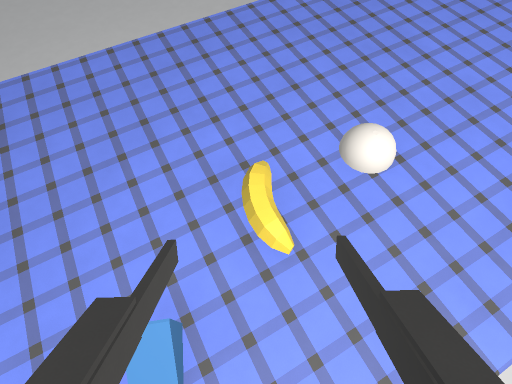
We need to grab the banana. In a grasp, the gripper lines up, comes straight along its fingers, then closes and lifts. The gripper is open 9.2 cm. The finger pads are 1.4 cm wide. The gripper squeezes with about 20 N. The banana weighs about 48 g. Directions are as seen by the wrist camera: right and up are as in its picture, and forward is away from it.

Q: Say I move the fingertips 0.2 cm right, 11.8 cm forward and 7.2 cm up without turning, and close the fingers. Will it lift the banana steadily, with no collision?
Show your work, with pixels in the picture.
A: Open fingertips: (212, 153) and (305, 151)
Their height above the table: 3.9 cm
Way in: clear.
Between the pads: nothing. They close 1.2 cm to the side of it.
Answer: No

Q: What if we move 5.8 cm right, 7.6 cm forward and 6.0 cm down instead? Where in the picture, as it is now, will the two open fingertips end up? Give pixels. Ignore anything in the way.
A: (270, 303) and (379, 300)

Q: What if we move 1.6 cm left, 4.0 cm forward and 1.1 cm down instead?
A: (170, 254) and (298, 251)

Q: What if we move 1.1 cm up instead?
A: (177, 231) and (335, 227)

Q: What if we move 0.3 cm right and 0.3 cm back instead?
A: (181, 251) and (342, 247)
